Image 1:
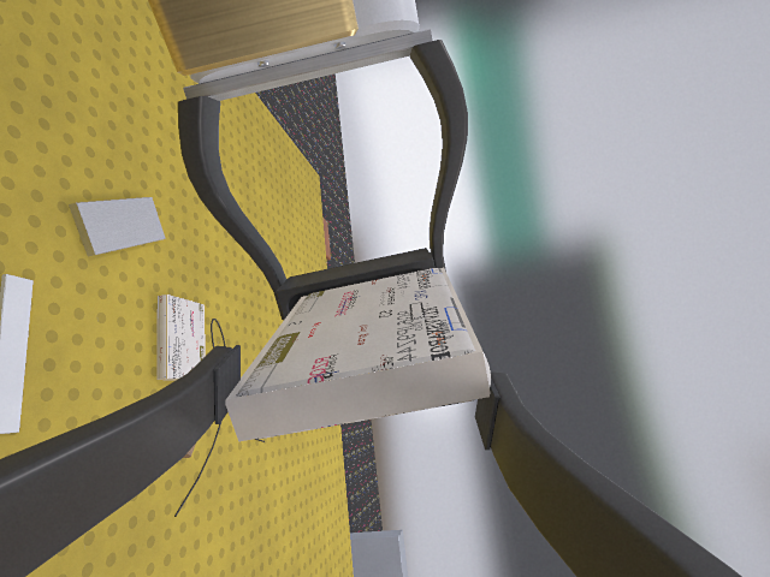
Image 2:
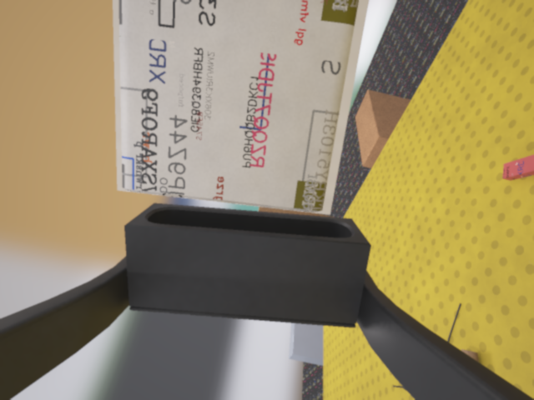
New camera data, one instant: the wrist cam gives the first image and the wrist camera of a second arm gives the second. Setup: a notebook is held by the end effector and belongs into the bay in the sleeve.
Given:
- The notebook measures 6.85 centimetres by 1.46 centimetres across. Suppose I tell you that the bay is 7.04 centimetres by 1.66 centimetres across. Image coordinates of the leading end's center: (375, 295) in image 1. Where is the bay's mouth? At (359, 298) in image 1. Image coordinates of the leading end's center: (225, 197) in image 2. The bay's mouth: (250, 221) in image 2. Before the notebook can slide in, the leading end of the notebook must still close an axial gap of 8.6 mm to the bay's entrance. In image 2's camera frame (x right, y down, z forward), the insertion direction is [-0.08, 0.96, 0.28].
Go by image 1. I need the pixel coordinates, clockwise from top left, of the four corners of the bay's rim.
(284, 296), (427, 266), (433, 299), (293, 328)
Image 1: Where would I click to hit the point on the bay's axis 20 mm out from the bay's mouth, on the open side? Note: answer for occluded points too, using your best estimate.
(357, 310)
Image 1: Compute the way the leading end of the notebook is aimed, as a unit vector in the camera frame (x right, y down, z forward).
[0.03, -0.27, 0.96]
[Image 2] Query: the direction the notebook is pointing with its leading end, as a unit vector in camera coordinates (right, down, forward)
[-0.11, 0.95, 0.27]
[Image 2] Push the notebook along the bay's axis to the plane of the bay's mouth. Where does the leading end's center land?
(224, 221)
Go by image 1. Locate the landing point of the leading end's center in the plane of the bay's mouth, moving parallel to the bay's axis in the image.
(376, 290)
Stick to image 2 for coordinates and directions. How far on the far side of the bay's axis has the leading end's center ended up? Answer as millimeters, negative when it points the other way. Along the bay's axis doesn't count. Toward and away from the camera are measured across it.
-1.2
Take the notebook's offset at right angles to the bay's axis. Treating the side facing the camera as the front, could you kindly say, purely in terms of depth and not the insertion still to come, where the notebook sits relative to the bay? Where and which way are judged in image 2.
In front of it
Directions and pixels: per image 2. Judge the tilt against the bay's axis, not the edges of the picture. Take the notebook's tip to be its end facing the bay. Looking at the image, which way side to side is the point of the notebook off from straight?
Left
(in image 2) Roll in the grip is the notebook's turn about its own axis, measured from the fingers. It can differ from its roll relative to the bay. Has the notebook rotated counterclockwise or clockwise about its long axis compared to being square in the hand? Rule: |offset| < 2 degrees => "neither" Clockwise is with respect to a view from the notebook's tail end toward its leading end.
Counterclockwise
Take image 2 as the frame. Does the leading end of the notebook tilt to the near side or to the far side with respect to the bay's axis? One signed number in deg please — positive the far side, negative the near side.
0
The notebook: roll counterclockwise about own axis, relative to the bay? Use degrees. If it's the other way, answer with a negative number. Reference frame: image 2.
0
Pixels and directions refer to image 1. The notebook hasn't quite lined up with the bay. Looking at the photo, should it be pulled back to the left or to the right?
It should be pulled back to the left.
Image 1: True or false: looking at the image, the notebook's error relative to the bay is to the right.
True
